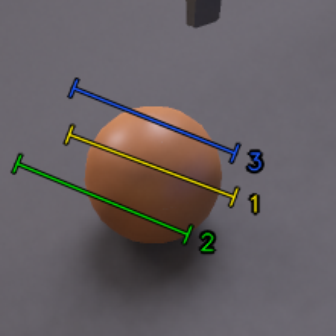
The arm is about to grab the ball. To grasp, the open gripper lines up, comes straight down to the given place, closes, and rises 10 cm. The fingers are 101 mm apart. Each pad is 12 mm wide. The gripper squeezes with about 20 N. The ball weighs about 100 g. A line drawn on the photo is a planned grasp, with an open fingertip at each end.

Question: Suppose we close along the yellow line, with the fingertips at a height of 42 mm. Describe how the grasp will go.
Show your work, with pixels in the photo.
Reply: Open fingertips: (69, 134) and (234, 197)
Way in: clear.
The fingers overlap it by 27 mm from their tips.
Width at the pads: 65 mm
Once gripped, the pads press on it about 10° from head-on.
Weight: about 100 g
Center of mass: (153, 174), 3 mm horizontally from the middle of where it's gripped
The pads can hold that.
Answer: It's held firmly, and lifts cleanly.
